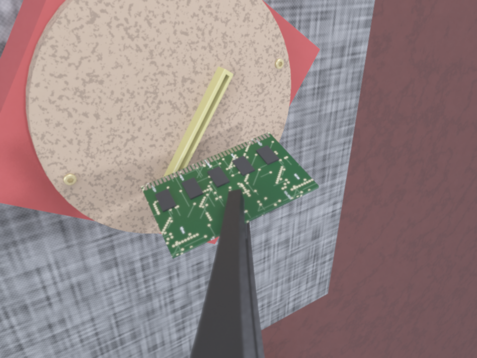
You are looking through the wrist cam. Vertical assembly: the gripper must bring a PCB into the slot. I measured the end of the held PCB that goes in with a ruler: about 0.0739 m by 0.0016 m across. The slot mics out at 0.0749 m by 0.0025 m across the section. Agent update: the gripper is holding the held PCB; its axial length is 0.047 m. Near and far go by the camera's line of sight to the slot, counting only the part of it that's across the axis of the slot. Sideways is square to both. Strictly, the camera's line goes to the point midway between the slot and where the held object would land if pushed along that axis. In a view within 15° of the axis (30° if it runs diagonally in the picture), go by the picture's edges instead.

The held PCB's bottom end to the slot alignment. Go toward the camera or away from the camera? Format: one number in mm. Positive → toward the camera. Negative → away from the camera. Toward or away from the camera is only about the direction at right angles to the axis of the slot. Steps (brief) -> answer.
Leading end at (207, 158), slot at (195, 138)
Gap along the axis ≈ 11.9 mm
Pushed straight in, it lands at (197, 150)
Its miss has a component of 8.6 px away from the camera
Scale that way ≈ 1.53 px/mm
Offset = 8.6 / 1.53 = 5.6 mm
=> +5.6
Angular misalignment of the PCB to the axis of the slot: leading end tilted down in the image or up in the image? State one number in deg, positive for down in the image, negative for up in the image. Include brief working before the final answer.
Leading end at (207, 158)
30 mm back along its center line: (232, 196)
If it were straight, that would be at (238, 183)
The difference has a component of 13.4 px down in the image
At about 2.13 px/mm, that's 13.4 / 2.13 = 6.3 mm
Its back end leans asin(6.3 / 30) = 12° that way, so its leading end points up in the image
=> -12
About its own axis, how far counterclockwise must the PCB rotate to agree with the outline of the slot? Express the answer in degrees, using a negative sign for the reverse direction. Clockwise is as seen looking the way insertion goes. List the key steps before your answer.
Across its leading end, its midline runs from (143, 186) to (266, 133)
Matched to the slot, that would run from (172, 207) to (247, 103)
So it's rolled about 42° clockwise
=> +42
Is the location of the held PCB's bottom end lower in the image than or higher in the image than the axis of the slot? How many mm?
4.5 mm lower
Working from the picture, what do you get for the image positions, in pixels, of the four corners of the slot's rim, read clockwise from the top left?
(225, 75), (228, 77), (167, 198), (164, 197)
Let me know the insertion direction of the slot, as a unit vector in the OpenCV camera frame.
[-0.53, -0.42, 0.73]
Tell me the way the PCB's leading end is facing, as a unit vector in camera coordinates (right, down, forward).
[-0.45, -0.62, 0.64]
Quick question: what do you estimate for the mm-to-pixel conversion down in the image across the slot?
1.9
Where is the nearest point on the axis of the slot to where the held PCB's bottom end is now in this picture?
(206, 146)
